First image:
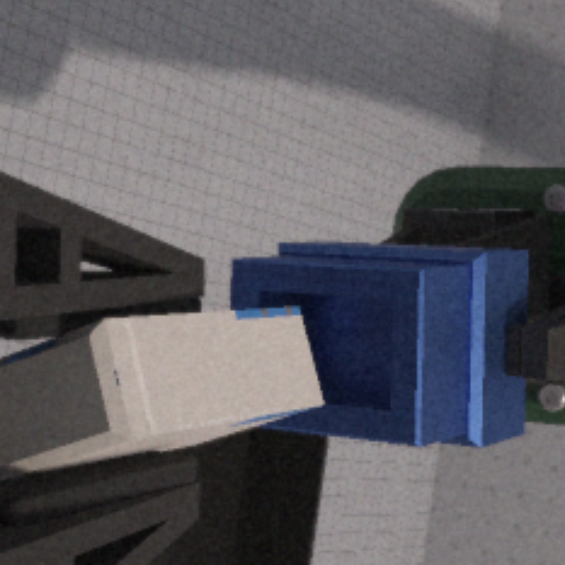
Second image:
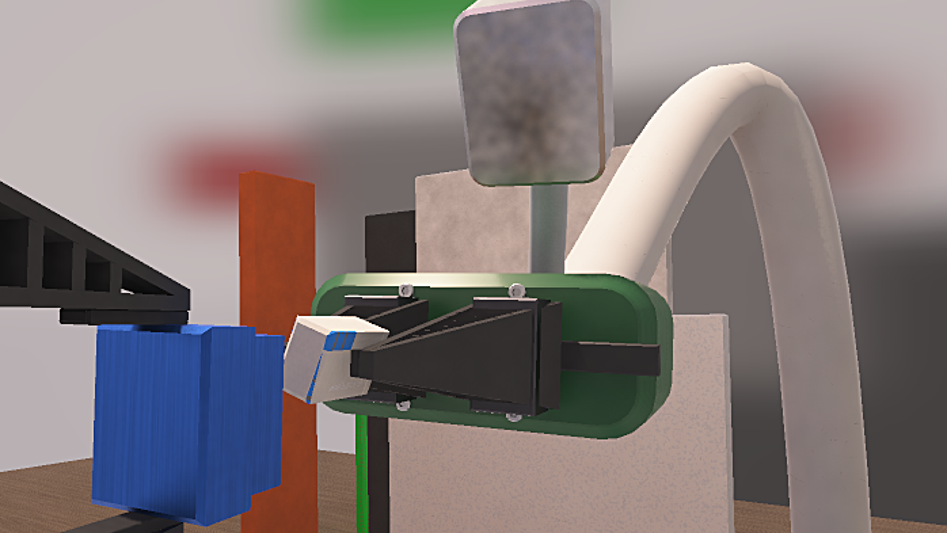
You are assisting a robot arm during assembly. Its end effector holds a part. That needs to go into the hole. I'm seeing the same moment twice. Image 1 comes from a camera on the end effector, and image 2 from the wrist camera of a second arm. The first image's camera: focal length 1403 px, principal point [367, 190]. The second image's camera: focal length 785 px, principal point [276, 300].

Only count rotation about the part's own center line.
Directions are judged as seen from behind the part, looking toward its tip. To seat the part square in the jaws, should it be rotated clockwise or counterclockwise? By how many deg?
Clockwise, 20°
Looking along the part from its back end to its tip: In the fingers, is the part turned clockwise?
No
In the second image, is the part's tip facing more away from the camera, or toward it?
Toward
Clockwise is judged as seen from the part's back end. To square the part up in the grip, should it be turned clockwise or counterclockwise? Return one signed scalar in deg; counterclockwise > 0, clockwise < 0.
-20
